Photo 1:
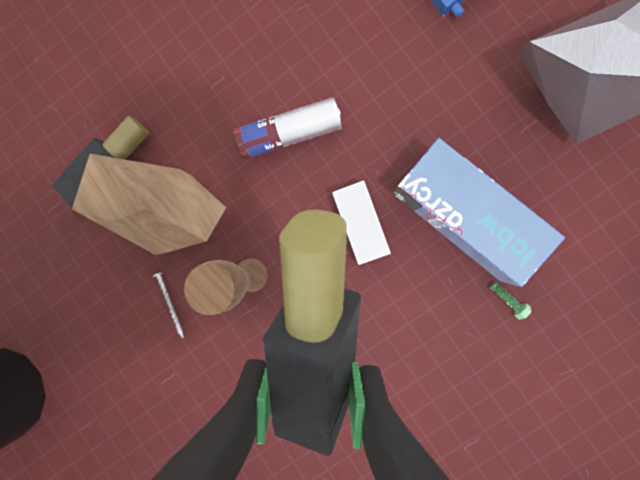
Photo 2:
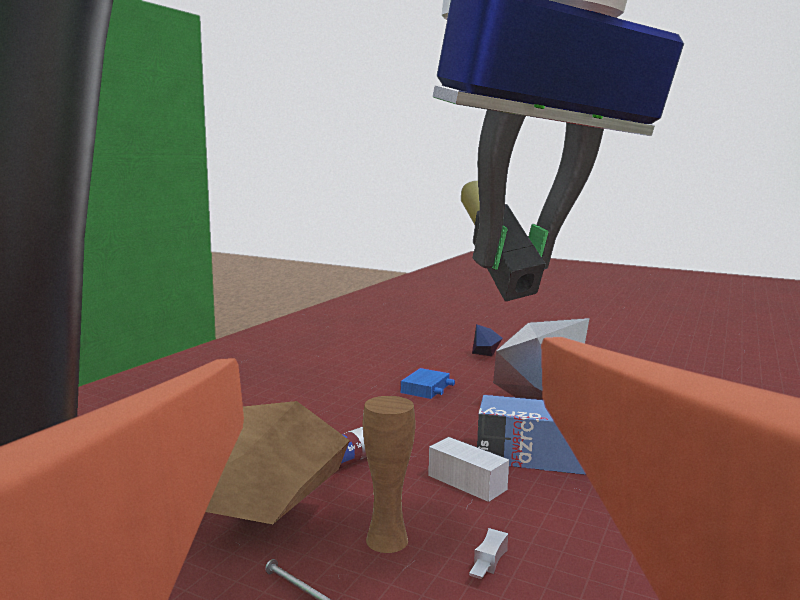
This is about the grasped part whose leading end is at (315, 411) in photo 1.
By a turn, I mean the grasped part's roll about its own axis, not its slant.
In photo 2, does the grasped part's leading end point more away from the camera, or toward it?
Toward
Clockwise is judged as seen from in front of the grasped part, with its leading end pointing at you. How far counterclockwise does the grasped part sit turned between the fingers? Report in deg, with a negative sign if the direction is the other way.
19
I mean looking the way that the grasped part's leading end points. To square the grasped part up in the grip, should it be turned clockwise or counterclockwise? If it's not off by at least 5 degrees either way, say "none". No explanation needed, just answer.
Counterclockwise
